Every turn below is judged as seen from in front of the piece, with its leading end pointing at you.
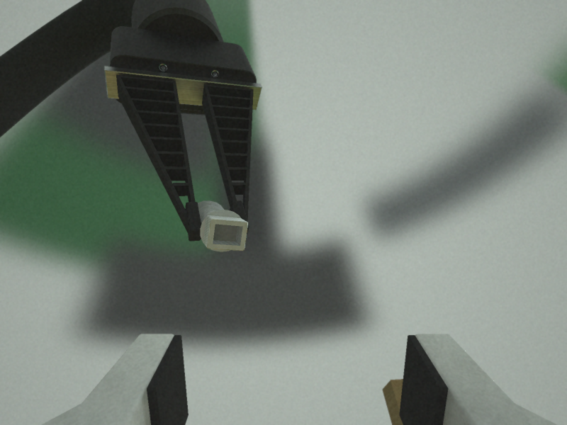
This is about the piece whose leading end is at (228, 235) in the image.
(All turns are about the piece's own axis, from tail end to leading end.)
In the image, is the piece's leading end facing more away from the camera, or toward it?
Toward
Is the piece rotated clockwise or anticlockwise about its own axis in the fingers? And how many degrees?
Clockwise, 8 degrees
